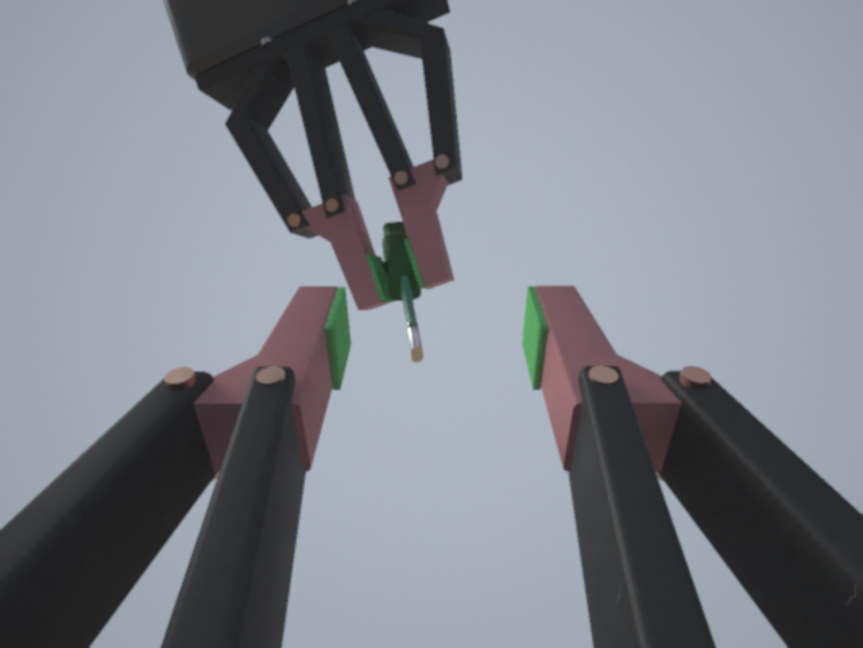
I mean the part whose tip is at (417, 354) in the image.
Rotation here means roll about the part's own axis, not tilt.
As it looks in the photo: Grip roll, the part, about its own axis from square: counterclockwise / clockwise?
Clockwise

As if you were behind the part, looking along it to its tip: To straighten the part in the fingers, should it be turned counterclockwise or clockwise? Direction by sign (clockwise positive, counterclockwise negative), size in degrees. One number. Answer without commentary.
20

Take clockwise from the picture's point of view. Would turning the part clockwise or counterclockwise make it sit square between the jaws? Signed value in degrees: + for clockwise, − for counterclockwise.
-20
